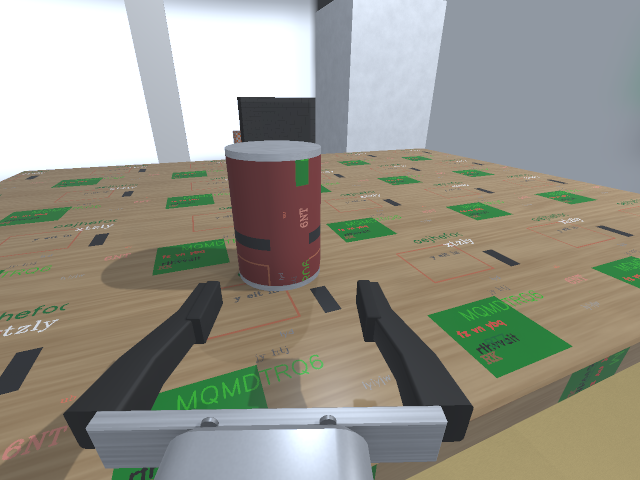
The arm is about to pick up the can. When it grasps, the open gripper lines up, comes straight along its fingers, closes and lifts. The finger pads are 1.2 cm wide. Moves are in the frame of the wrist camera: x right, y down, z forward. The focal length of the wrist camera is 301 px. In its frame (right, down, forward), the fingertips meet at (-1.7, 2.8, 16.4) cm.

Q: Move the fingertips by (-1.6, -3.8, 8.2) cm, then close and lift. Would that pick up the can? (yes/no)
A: no

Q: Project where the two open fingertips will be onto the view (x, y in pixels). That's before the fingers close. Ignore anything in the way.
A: (234, 228) and (324, 228)
